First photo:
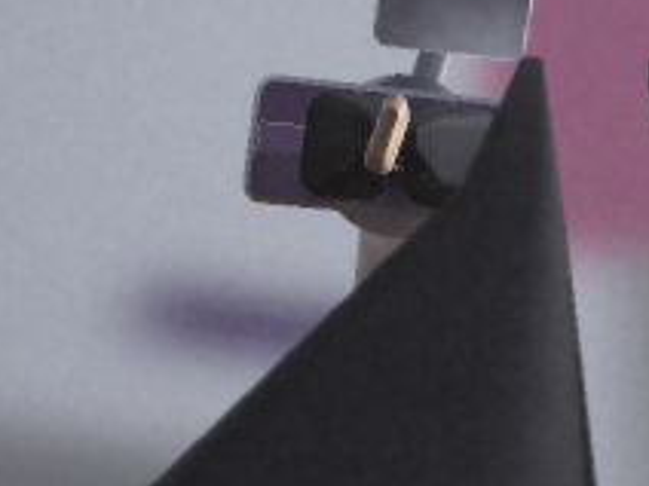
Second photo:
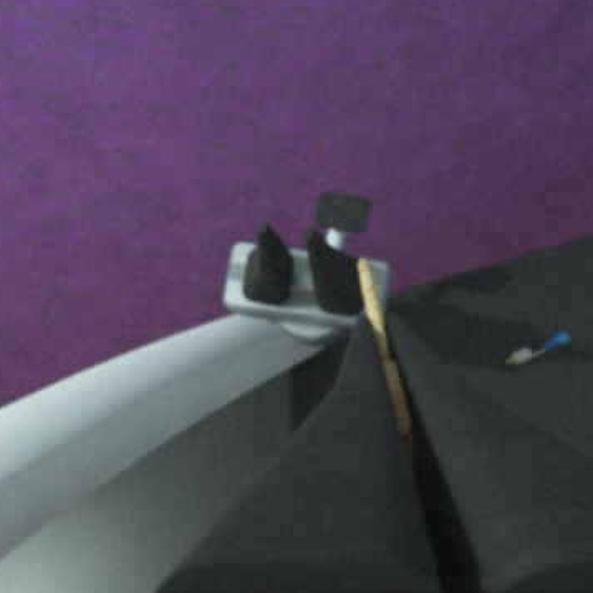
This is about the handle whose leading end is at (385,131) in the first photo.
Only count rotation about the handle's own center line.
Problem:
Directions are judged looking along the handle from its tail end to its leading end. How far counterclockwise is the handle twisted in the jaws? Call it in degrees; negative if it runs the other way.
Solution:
13

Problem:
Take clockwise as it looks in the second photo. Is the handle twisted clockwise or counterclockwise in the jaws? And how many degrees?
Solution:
Counterclockwise, 13°

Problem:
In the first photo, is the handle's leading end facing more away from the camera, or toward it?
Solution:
Toward

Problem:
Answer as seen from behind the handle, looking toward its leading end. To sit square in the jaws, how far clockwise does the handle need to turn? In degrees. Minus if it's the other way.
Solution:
13

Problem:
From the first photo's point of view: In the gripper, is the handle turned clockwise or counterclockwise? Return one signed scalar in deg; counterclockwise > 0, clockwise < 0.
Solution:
-13
